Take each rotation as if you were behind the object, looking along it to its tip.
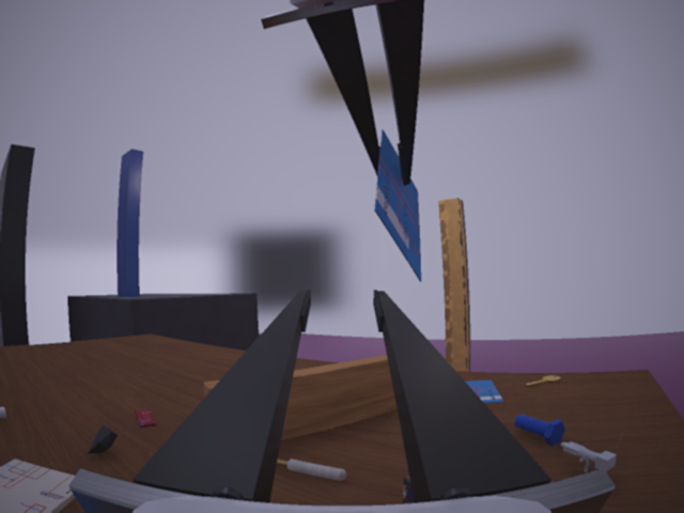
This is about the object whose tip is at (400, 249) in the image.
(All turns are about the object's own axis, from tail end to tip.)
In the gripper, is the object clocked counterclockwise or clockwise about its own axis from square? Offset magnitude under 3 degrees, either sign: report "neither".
Clockwise
